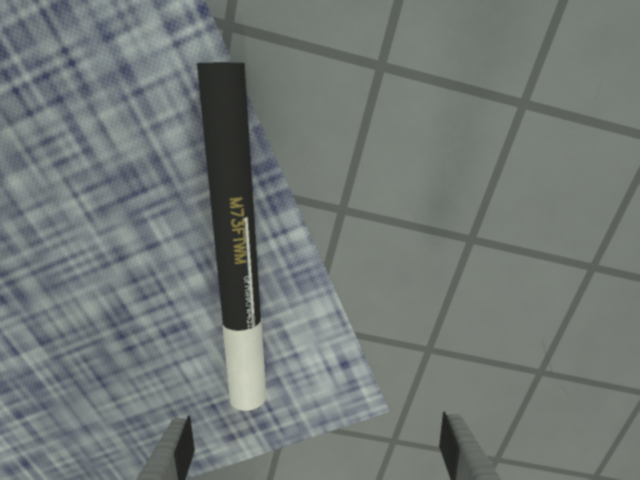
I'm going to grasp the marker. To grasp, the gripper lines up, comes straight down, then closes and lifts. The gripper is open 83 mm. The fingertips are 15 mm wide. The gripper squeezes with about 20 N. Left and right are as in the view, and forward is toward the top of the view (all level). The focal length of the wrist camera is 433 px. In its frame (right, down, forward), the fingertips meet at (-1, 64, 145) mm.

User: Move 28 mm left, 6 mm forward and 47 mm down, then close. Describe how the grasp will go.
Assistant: It's held firmly, and lifts cleanly.
